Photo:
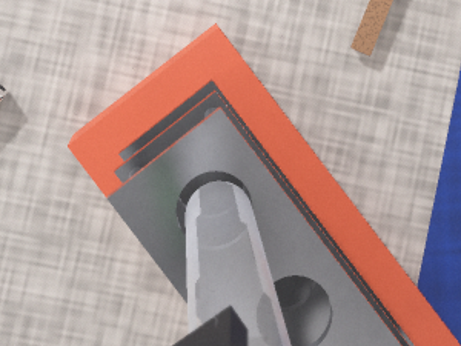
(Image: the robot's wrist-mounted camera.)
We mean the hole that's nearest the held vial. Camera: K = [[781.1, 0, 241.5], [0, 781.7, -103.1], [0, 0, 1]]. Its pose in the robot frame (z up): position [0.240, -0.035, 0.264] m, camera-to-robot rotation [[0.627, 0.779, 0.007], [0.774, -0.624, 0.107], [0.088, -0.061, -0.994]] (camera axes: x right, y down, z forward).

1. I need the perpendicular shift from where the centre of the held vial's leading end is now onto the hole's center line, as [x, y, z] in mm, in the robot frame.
[-1.6, -0.3, 0.0]

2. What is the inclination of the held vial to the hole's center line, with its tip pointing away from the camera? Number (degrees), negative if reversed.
0

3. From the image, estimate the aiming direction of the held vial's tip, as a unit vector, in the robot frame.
[0.01, 0.00, -1.00]

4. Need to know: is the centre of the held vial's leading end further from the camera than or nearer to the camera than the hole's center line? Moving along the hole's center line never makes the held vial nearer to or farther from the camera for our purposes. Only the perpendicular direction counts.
further

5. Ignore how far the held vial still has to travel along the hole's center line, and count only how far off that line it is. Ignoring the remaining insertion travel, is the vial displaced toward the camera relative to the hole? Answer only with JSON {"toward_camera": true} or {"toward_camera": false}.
{"toward_camera": false}

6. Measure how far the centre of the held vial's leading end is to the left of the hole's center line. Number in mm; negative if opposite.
-1.0

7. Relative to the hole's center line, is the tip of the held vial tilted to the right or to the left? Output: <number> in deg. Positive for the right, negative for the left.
0
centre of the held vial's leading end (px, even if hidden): x=218, y=214
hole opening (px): x=214, y=210
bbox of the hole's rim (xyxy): [176, 171, 253, 249]
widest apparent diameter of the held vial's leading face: 62 px
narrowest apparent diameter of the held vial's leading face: 59 px
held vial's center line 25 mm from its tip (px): x=223, y=245
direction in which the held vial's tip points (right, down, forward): [-0.08, 0.07, 0.99]
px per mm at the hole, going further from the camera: 3.4
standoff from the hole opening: 0.2 mm
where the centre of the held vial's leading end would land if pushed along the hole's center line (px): x=218, y=213
